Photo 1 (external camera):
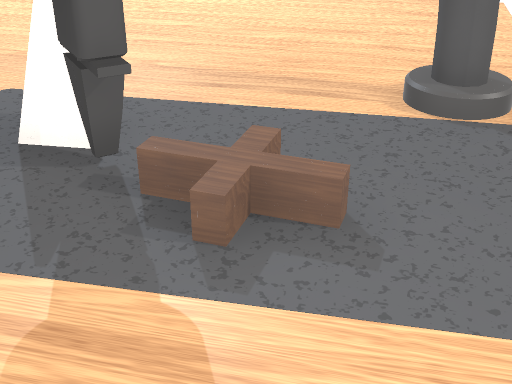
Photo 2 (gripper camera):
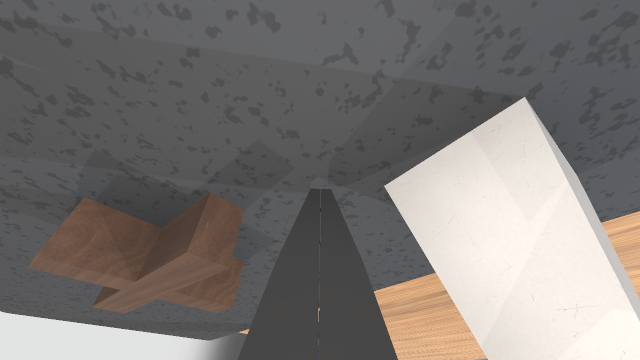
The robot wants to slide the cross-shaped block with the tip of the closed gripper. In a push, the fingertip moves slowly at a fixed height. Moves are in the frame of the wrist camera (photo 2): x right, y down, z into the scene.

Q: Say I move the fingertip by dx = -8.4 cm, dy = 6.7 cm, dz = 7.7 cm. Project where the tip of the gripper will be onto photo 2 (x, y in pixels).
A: (208, 280)

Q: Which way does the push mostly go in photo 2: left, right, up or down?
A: left

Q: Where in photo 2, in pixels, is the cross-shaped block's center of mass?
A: (160, 263)

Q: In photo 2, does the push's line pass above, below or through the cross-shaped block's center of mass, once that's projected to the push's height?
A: Below it

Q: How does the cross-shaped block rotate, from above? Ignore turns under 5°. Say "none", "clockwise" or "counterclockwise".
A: clockwise

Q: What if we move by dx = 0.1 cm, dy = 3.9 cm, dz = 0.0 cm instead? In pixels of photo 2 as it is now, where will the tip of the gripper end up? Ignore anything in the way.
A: (322, 285)

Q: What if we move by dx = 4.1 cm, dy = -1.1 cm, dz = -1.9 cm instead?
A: (433, 170)

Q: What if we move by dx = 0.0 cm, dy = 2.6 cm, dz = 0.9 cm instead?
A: (320, 250)
